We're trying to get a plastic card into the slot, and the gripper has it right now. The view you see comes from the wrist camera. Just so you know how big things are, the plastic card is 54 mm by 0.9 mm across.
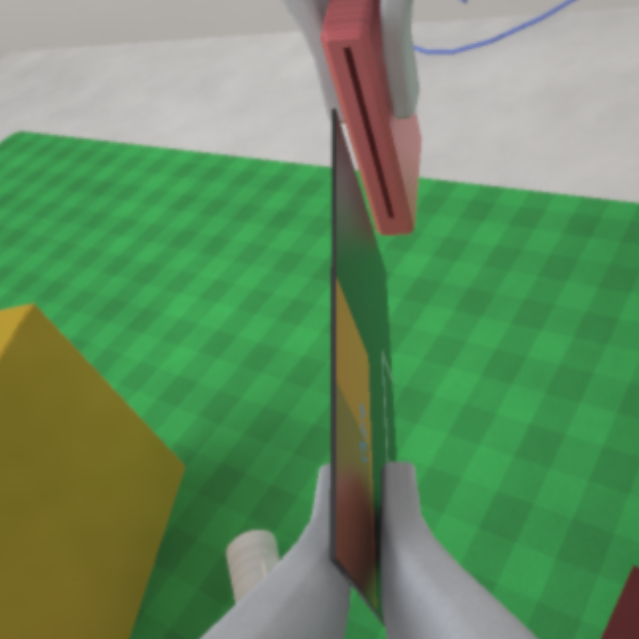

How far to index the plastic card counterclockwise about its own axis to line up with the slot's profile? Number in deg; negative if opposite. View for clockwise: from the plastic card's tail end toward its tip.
0.0
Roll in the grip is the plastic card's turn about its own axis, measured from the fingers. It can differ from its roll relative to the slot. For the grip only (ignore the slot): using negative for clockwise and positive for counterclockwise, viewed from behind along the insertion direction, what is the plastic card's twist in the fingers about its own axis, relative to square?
11.9°
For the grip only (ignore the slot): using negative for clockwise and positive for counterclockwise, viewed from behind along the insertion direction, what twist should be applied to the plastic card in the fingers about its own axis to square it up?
-11.9°
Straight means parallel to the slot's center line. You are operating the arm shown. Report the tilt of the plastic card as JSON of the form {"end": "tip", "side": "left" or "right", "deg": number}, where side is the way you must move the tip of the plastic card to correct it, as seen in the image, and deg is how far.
{"end": "tip", "side": "right", "deg": 7.6}
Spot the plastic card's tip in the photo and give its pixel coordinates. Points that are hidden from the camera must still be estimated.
[362, 199]
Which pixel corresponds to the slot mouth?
[371, 142]
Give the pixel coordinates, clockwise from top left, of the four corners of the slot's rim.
[343, 49], [351, 49], [394, 216], [388, 216]
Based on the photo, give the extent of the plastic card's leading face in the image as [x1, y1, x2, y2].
[333, 112, 385, 268]
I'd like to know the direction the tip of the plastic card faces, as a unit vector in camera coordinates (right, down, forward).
[-0.10, -0.76, 0.64]
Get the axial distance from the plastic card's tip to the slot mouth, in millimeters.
19
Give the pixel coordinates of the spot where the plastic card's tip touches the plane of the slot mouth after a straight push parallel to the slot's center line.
[371, 142]
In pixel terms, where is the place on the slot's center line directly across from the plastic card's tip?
[363, 200]
